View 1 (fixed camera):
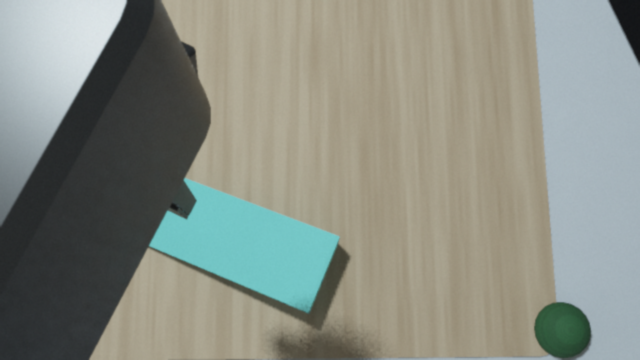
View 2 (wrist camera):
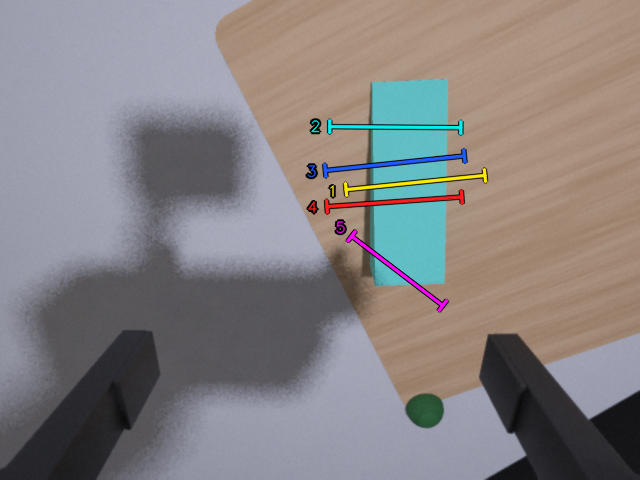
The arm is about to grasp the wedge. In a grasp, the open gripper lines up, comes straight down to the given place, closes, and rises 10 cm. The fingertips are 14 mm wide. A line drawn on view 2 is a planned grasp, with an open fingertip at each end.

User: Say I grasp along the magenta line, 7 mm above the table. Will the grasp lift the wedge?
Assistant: No

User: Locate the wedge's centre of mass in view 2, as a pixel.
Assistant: (406, 209)
